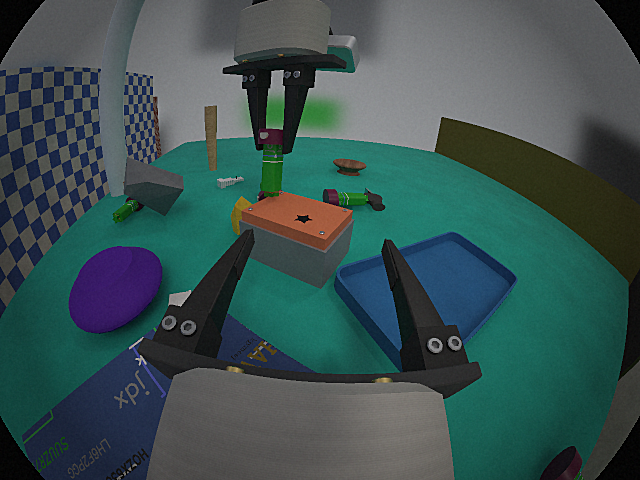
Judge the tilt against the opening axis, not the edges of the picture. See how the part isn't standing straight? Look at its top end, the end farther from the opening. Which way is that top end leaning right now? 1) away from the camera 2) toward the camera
1
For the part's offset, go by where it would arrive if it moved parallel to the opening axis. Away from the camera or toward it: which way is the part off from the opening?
away
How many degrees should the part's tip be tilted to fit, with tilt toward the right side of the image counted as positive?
2°
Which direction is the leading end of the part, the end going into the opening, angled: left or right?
left
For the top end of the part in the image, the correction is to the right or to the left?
left
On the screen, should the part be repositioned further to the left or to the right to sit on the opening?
It should be repositioned further to the right.
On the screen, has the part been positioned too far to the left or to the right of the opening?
It has been positioned too far to the left.
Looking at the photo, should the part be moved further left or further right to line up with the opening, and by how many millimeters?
Further right, 26.8 mm
